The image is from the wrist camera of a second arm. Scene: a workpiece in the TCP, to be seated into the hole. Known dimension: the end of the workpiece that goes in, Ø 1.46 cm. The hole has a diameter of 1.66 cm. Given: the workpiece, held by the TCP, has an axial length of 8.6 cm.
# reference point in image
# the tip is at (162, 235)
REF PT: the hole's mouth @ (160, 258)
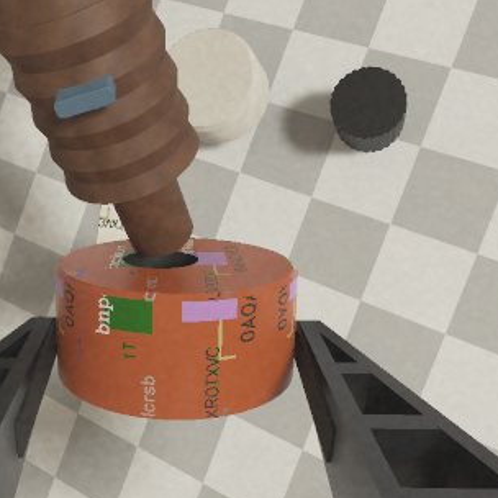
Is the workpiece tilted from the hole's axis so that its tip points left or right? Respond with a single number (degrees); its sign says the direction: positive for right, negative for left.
17

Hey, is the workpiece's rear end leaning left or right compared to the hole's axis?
left

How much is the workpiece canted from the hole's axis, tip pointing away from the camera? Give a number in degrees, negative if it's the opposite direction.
31

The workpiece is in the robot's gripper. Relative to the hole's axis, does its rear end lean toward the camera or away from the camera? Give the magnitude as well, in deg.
31 degrees toward

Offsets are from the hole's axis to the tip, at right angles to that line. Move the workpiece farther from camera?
No

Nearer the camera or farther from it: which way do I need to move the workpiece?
Nearer the camera.
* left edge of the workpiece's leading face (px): (133, 241)
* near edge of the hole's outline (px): (160, 268)
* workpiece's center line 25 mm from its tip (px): (126, 145)
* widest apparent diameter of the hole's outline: 75 px
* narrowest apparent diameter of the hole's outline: 18 px
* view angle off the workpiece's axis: 50 degrees
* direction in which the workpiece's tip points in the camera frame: [0.28, 0.73, 0.62]
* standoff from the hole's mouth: 4.6 mm
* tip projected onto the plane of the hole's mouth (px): (162, 255)
